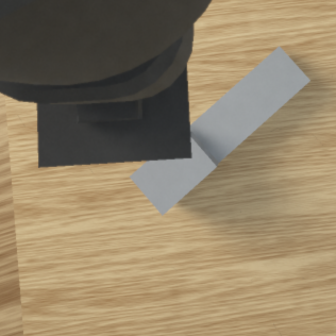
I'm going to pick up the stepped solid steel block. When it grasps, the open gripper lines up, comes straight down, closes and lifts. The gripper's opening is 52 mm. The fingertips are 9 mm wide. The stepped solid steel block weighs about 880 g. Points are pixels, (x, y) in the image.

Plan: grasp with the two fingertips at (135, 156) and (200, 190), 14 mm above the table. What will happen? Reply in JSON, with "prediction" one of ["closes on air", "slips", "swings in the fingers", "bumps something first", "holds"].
{"prediction": "swings in the fingers"}
